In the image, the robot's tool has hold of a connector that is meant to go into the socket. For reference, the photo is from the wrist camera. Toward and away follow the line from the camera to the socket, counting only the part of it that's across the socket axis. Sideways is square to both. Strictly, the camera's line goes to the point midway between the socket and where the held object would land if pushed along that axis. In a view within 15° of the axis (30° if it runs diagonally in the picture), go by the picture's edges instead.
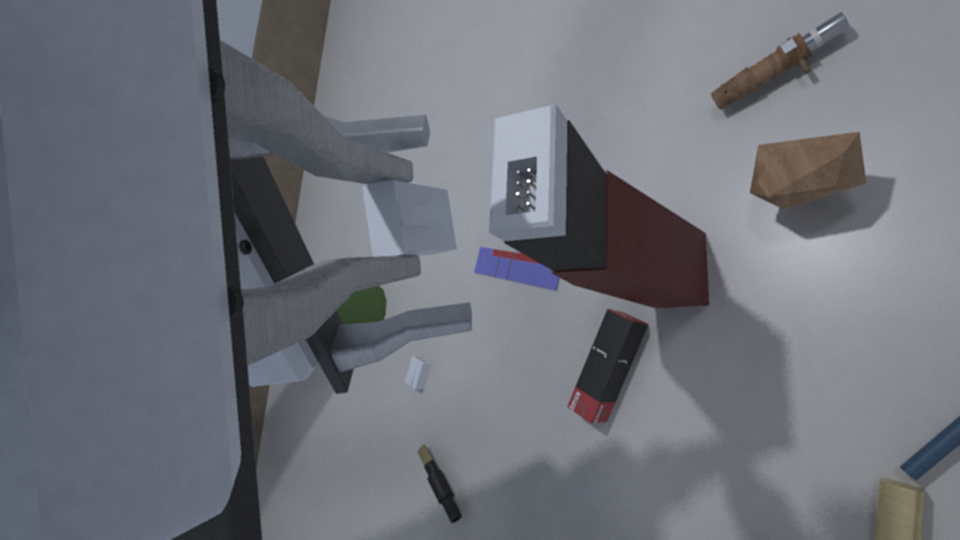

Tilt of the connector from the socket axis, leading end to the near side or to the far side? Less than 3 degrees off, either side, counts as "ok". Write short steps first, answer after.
Leading end at (438, 222)
20 mm back along its center line: (401, 220)
If it were straight, that would be at (401, 203)
The difference has a component of 7.9 px to the near side
At about 2.53 px/mm, that's 7.9 / 2.53 = 3.1 mm
Its back end leans asin(3.1 / 20) = 9° that way, so its leading end points to the far side
=> Far side

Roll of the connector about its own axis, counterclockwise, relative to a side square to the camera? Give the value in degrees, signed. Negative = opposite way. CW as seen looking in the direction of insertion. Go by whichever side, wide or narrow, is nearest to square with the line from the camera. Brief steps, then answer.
Across its leading end, its midline runs from (434, 193) to (443, 252)
Square to the camera, that would run from (440, 192) to (437, 252)
So it's rolled about 14° counterclockwise
=> 14

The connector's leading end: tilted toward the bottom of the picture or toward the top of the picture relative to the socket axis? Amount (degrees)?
Up, 12 degrees

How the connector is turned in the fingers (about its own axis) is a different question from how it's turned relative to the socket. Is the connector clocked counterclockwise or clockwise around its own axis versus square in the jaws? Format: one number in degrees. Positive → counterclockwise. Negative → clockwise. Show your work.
Across its leading end, its midline runs from (434, 193) to (443, 252)
Square in the fingers, that would run from (436, 193) to (441, 252)
So it's rolled about 6° counterclockwise
=> 6

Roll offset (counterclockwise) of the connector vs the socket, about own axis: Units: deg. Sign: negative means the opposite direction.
6

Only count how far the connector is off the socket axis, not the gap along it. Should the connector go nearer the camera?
Yes

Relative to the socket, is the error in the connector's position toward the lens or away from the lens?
Away from the lens

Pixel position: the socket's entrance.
(521, 185)

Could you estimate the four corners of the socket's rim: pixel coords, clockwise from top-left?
(507, 161), (537, 156), (535, 211), (505, 215)

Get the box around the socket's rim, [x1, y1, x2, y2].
[505, 156, 537, 215]

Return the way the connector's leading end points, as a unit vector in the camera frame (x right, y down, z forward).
[0.48, -0.05, 0.88]

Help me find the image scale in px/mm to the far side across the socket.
2.4

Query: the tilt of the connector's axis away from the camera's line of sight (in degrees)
34 degrees

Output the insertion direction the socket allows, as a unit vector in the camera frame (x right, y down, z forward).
[0.49, 0.20, 0.85]

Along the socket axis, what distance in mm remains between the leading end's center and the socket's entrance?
20.3 mm

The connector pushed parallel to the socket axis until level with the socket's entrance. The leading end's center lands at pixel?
(469, 238)

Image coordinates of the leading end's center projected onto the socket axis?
(494, 163)
